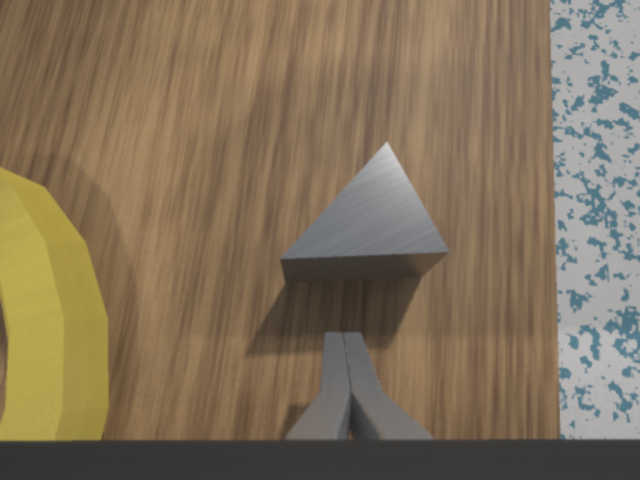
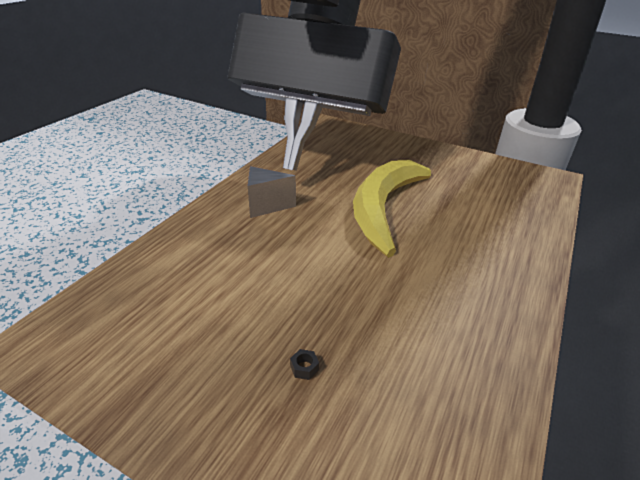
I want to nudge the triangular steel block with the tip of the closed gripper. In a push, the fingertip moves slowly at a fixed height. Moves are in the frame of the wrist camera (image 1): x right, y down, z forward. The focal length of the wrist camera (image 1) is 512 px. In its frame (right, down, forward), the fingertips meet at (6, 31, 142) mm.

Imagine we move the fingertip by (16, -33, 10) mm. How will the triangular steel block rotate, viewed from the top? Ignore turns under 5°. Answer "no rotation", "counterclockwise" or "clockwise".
counterclockwise

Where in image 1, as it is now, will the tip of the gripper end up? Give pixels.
(395, 232)

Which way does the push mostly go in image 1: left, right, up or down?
up

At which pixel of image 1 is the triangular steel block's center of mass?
(365, 233)

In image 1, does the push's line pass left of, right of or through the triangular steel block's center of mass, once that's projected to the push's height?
Right of it
